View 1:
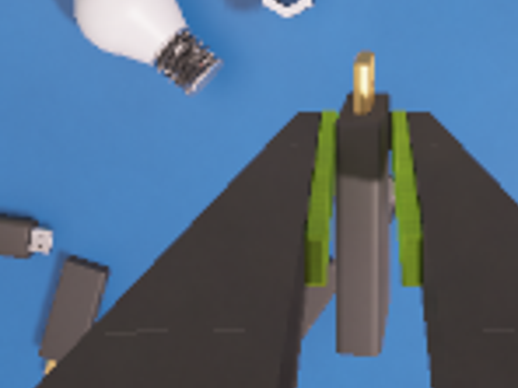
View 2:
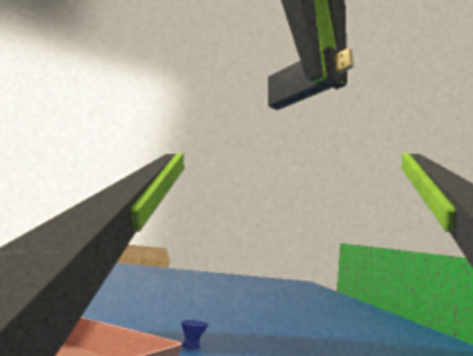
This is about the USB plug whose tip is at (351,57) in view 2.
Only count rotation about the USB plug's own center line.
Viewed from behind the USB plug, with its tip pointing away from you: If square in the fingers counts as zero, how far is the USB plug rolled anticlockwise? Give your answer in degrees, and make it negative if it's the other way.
+7
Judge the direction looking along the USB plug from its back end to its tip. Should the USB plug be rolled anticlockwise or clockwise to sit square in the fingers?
clockwise
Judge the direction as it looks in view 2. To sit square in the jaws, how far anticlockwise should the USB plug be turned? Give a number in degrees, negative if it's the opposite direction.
+7
